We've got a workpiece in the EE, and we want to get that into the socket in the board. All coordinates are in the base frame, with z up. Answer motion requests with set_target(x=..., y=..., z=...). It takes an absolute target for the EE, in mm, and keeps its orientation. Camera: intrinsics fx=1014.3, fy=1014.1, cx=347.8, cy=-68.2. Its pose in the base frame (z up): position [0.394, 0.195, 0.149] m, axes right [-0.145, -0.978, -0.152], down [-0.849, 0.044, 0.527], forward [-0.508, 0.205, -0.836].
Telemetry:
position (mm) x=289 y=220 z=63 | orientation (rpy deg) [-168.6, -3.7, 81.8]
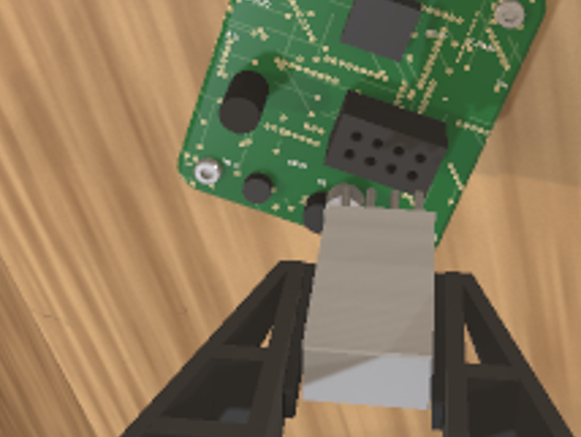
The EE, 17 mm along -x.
set_target(x=272, y=220, z=63)
